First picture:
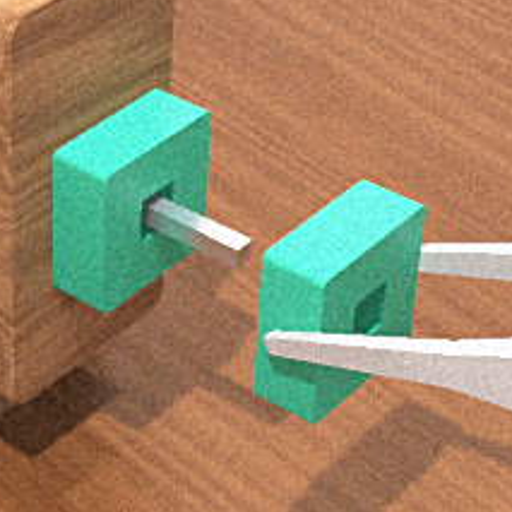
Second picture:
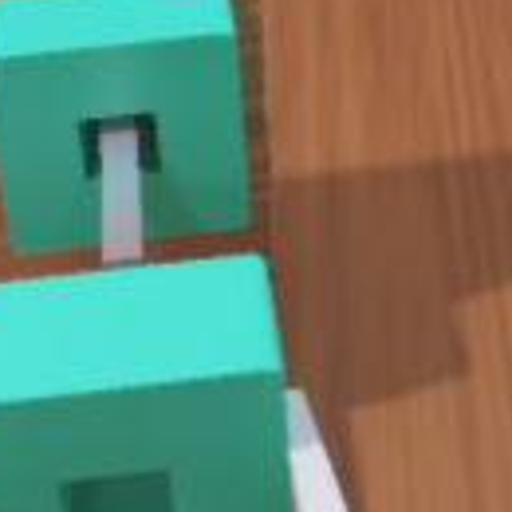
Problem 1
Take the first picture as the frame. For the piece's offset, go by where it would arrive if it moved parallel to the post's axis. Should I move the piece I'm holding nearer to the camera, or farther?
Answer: I should move it farther.
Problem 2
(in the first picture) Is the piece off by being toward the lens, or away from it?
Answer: Toward the lens, 2.1 mm.
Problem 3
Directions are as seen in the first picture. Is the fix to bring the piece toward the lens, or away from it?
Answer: Away from the lens, 2.1 mm.
